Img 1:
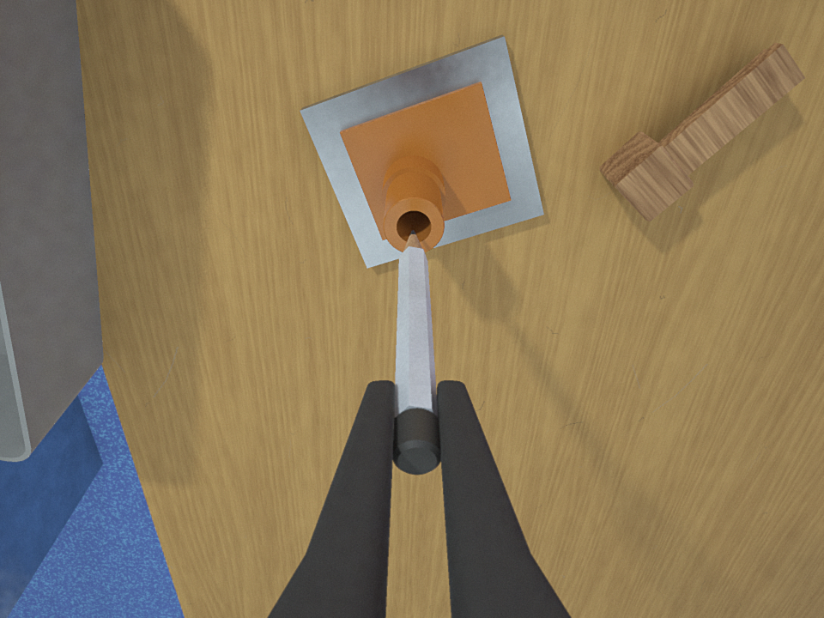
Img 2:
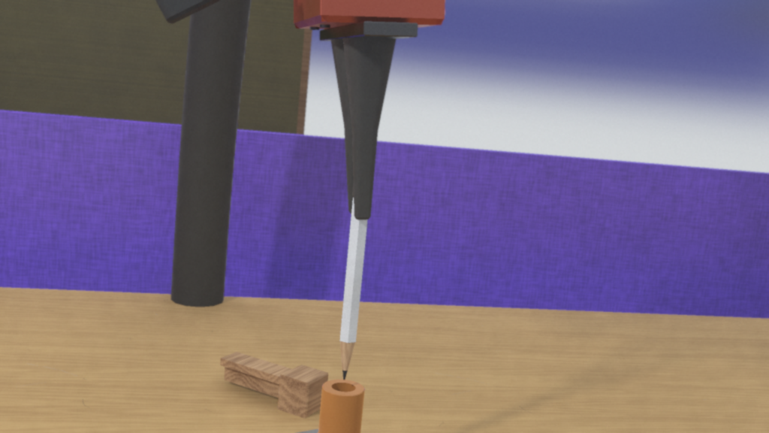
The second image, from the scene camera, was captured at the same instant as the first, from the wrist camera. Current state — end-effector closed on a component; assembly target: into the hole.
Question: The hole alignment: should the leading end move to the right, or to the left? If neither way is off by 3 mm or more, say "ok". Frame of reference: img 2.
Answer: ok

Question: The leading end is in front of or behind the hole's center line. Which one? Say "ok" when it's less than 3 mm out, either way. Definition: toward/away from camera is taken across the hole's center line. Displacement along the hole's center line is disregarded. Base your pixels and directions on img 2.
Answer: ok

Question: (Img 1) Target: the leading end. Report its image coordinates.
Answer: (413, 231)

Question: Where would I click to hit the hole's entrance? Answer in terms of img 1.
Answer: (413, 227)

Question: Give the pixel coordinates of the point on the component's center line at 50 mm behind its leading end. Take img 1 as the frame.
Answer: (414, 301)

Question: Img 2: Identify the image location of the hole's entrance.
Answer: (343, 387)

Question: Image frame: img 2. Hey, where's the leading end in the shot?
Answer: (344, 379)

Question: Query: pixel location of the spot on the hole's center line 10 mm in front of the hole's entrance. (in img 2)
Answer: (345, 369)

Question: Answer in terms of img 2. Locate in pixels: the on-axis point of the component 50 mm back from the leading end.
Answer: (352, 290)

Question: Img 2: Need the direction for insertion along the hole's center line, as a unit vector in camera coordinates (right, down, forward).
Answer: [-0.10, 0.98, 0.17]

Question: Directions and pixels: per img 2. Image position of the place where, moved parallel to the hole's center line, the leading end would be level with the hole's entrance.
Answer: (343, 387)

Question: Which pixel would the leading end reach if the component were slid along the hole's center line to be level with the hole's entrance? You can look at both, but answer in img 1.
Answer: (412, 226)
